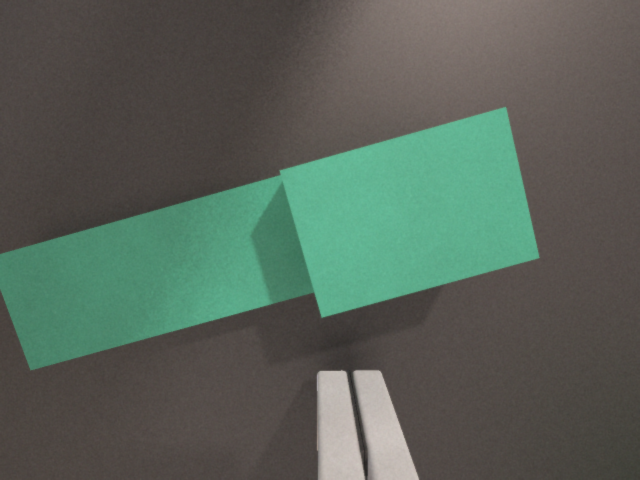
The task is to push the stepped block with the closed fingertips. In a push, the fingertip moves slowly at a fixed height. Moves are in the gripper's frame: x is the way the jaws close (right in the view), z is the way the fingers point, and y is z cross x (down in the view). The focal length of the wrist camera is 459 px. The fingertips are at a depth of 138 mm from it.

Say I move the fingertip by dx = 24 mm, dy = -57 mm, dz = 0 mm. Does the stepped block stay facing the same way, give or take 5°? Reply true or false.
false
